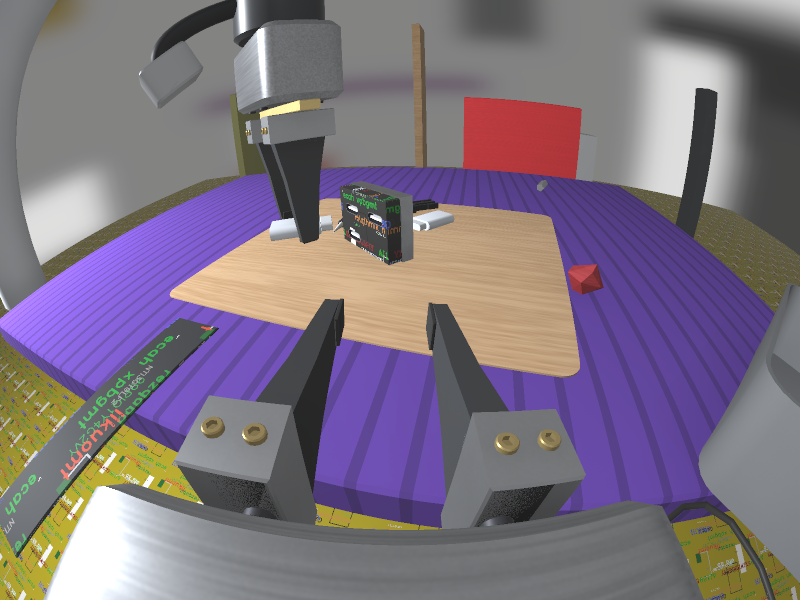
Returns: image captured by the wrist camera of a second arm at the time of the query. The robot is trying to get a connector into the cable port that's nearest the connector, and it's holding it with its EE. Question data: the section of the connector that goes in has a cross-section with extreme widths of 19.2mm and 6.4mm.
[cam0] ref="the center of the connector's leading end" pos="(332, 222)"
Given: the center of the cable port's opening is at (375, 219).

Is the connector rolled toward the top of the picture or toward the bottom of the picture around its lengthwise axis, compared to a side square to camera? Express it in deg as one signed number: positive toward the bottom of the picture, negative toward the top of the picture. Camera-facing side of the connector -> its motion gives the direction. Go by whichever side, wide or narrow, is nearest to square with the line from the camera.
17.6

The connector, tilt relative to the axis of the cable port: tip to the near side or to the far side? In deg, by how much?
near side, 20.7 deg

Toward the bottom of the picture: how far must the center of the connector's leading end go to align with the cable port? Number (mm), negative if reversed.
5.4

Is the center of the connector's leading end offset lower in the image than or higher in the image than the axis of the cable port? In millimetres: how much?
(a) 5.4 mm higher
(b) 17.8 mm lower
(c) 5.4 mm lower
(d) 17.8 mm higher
a

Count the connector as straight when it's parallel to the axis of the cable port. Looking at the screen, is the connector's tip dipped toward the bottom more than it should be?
Yes

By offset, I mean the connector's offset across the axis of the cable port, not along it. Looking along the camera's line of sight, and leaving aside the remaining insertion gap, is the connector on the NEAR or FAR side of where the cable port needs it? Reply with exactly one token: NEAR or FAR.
FAR

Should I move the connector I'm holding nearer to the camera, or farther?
I should move it nearer.

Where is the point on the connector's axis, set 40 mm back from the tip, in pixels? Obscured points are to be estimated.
(277, 230)

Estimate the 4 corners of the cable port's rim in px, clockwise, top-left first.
(367, 211), (382, 217), (382, 226), (368, 220)

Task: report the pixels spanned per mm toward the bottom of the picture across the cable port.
1.3

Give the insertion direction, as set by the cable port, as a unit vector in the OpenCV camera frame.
[0.81, -0.33, 0.48]

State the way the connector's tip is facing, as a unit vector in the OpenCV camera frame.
[0.97, -0.14, 0.19]

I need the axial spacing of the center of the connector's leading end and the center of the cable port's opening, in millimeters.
30.1 mm

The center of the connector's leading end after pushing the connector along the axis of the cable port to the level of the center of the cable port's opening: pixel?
(367, 213)

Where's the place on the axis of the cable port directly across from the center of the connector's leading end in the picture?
(338, 228)
